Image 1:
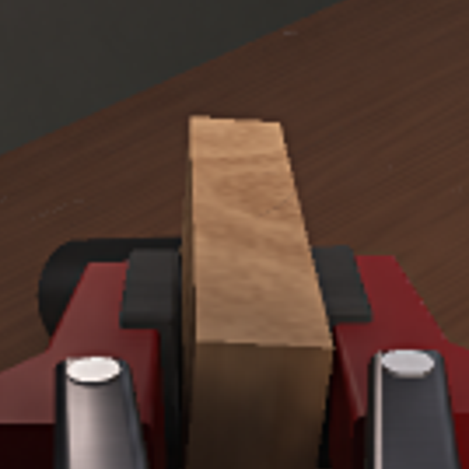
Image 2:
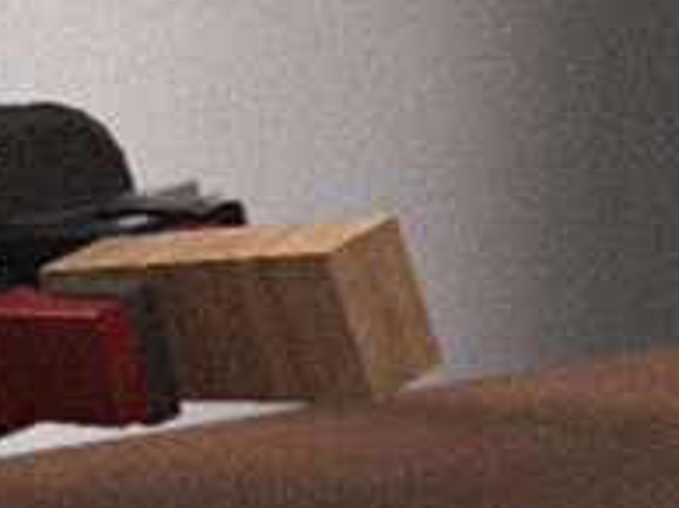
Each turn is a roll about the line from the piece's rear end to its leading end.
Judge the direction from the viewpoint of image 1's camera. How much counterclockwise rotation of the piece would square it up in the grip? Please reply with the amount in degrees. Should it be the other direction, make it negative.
6

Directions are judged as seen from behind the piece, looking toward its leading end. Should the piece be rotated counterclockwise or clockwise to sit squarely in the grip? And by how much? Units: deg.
counterclockwise, 6°

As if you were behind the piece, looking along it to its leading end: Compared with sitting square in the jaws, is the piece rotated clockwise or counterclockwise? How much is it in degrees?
clockwise, 6°

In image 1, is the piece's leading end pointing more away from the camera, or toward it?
away
